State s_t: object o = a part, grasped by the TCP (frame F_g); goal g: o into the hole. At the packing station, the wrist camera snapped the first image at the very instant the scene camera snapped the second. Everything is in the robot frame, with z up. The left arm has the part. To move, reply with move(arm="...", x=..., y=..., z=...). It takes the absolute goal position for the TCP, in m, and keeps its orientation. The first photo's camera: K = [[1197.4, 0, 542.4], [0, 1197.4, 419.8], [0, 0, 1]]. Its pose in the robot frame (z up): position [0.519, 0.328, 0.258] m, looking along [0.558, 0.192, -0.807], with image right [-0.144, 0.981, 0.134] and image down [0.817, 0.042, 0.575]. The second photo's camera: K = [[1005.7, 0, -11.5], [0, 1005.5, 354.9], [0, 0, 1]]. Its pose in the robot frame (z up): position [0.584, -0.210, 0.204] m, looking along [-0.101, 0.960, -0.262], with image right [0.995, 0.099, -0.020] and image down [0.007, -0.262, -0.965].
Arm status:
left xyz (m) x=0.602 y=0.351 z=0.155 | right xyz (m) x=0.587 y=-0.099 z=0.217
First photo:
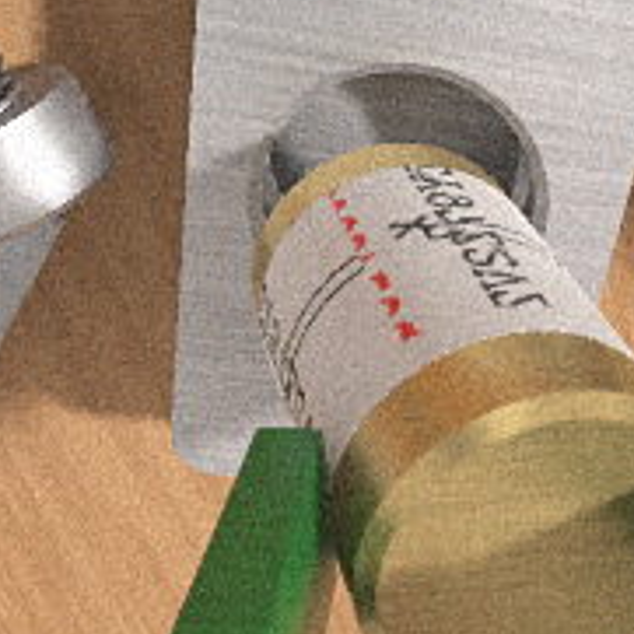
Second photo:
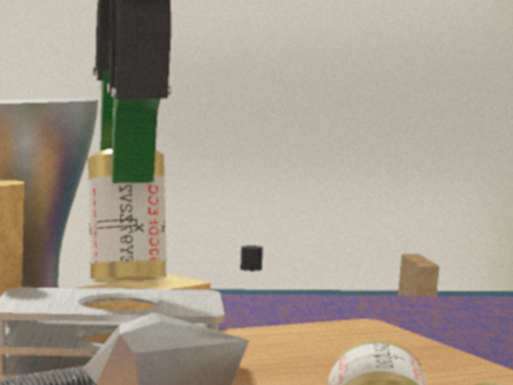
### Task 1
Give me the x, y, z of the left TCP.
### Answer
x=0.602 y=0.351 z=0.155
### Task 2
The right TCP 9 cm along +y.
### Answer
move(arm="right", x=0.587, y=-0.009, z=0.217)
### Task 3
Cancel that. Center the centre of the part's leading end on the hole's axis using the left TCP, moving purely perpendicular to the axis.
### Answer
move(arm="left", x=0.598, y=0.353, z=0.155)
